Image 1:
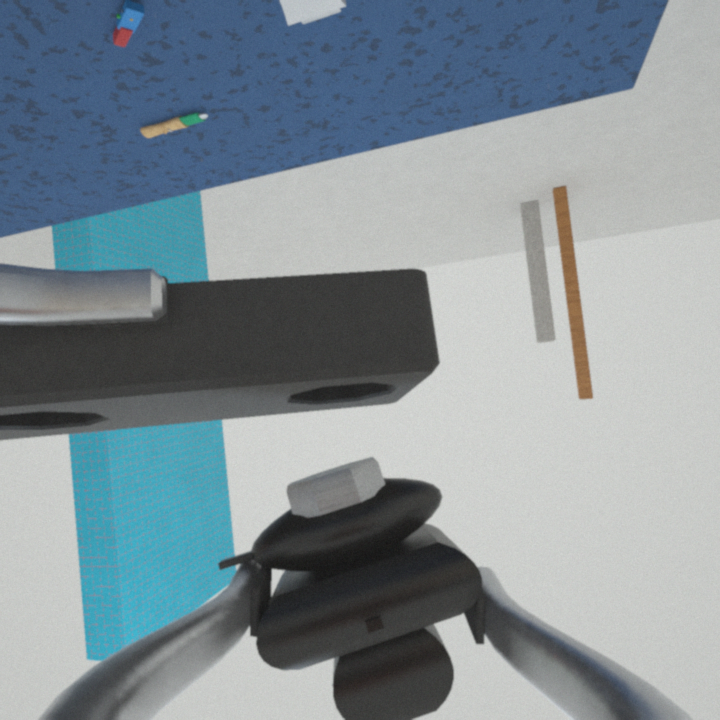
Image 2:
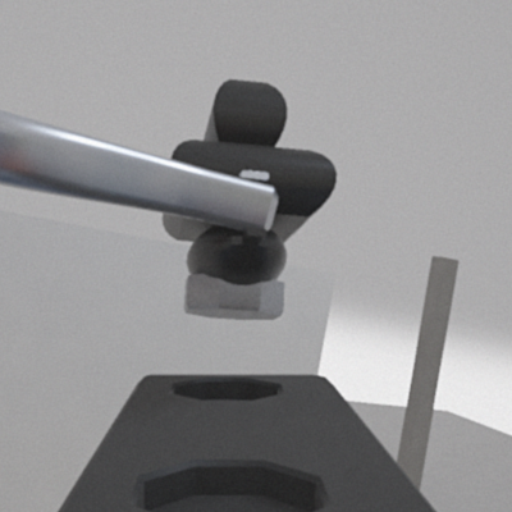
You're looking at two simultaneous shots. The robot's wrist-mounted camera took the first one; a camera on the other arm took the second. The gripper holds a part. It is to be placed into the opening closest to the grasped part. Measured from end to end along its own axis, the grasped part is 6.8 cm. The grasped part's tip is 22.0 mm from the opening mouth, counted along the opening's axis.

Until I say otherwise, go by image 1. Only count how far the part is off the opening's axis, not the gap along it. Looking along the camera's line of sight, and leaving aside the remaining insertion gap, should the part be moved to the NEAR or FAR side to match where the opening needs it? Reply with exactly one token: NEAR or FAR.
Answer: NEAR
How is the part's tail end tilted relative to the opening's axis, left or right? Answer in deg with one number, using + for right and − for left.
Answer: 11.3
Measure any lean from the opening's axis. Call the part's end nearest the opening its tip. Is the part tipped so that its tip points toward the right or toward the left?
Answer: Its tip points toward the left.
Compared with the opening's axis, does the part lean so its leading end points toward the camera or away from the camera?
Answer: toward
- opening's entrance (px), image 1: [342, 394]
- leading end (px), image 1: [331, 470]
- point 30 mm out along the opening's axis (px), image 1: [352, 496]
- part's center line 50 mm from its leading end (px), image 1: [383, 643]
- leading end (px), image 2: [232, 314]
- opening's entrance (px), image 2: [226, 388]
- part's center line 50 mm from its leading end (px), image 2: [241, 149]
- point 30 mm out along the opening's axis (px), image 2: [226, 285]
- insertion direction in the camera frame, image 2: [0.00, 1.00, -0.02]
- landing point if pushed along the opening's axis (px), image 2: [232, 392]
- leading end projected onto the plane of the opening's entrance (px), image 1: [324, 397]
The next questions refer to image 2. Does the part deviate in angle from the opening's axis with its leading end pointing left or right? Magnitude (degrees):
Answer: left, 3.2°
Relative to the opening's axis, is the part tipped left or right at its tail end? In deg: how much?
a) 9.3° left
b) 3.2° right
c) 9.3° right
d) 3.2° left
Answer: b
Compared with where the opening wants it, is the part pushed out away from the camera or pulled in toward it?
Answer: Pulled in
